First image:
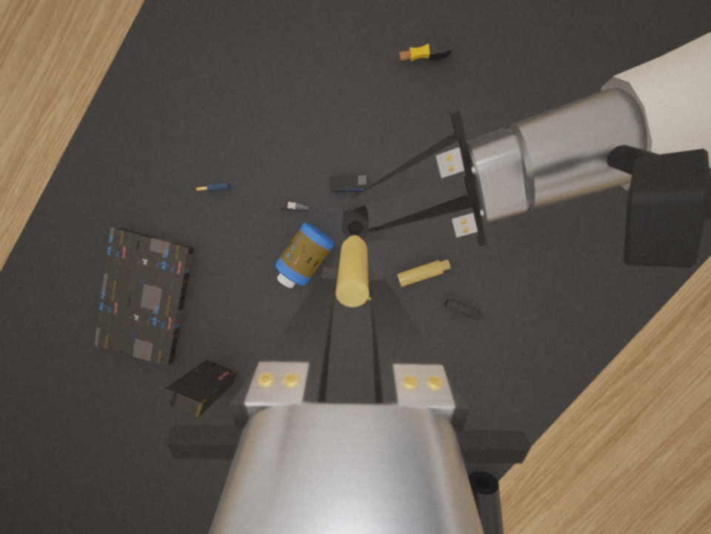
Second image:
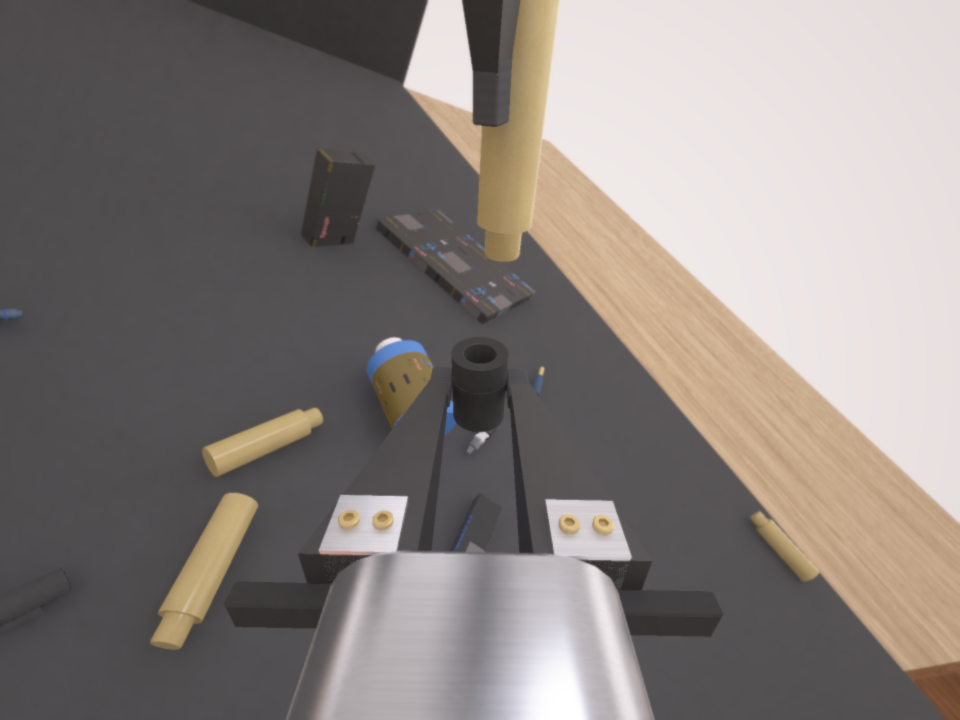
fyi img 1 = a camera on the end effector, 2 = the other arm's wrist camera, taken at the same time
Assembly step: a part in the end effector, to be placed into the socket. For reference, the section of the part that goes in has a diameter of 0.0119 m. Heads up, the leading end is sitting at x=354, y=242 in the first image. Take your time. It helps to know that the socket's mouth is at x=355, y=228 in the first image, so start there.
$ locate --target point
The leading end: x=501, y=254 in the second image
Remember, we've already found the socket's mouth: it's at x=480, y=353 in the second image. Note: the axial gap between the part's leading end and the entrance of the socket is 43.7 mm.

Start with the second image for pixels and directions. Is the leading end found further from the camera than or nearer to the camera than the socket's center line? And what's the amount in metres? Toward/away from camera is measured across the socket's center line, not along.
Nearer, 0.0021 m
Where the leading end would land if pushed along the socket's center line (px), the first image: x=354, y=220
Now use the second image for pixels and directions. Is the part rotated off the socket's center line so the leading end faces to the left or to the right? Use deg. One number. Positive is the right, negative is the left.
-2
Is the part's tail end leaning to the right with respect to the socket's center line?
Yes
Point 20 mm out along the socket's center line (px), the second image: x=481, y=310
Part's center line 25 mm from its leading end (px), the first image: x=353, y=258
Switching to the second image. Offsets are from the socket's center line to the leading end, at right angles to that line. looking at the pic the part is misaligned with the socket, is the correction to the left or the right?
to the left
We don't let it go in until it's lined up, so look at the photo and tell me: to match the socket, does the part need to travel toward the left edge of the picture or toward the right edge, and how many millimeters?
Toward the left edge, 6.6 mm
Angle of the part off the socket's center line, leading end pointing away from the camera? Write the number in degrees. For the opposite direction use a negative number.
0
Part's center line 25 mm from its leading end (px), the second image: x=508, y=176
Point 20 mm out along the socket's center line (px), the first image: x=355, y=238
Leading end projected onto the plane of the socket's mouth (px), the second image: x=496, y=356
